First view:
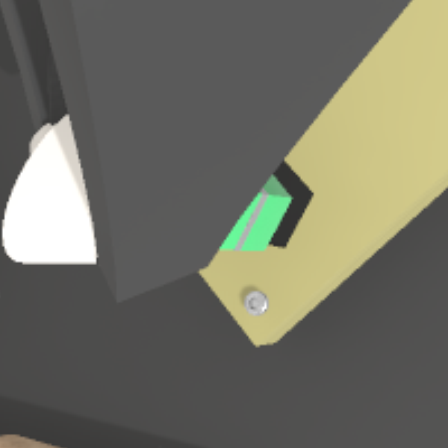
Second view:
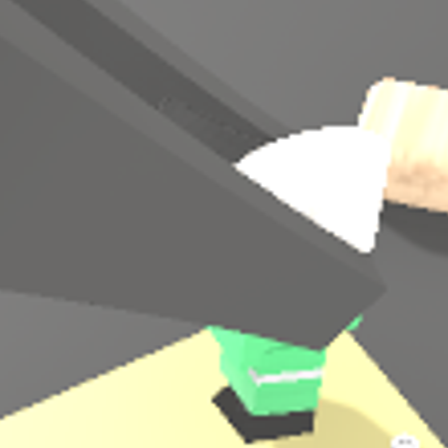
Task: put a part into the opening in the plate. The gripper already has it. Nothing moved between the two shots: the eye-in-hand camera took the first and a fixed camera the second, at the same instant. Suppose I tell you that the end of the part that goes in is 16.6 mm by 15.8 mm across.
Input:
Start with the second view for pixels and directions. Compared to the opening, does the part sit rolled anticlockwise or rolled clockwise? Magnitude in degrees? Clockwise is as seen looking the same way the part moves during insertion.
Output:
clockwise, 1 degree
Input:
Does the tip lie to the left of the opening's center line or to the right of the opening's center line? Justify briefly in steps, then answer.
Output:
Tip at x=274, y=379, opening at x=268, y=403
Gap along the axis ≈ 4.8 mm
Pushed straight in, it lands at x=273, y=399
Its miss has a component of 5.1 px to the right
Scale that way ≈ 6.41 px/mm
Offset = 5.1 / 6.41 = 0.8 mm
Answer: right
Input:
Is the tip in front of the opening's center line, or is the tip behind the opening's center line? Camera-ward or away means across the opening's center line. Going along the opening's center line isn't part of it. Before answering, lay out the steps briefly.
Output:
The second view: tip at x=274, y=379, opening at x=268, y=403
The first view: tip at x=249, y=205, opening at x=265, y=201
Let g be the gap along the axis, d the offset away from the second view's camera, and s the offset to the right in the second view
s ≈ 0.8 mm
In the second view it looks 3.7 mm out along the axis: 0.65 g + 0.76 d = 3.7
In the first view it looks 1.0 mm across the axis (down is positive): 0.95 d + 0.3 s = 1.0
Solving: g = 4.8 mm, d = 0.8 mm
Answer: behind
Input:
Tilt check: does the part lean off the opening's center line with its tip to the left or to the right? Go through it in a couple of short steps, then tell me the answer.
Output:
Tip at x=274, y=379
30 mm back along its center line: x=293, y=249
If it were straight, that would be at x=279, y=245
The difference has a component of 14.6 px to the right
At about 6.81 px/mm, that's 14.6 / 6.81 = 2.1 mm
Its rear end leans asin(2.1 / 30) = 4° that way, so its tip points to the left
Answer: left
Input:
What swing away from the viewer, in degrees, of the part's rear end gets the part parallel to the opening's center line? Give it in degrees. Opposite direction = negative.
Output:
1
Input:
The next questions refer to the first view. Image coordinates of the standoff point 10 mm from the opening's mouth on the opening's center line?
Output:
x=238, y=198
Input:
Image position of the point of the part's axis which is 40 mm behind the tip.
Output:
x=92, y=188
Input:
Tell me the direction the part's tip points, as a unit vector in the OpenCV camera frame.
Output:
[0.69, -0.01, 0.73]
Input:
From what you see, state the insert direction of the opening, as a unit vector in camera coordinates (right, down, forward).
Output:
[0.63, -0.02, 0.77]
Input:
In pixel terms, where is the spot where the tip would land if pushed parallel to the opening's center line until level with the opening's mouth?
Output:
x=262, y=207
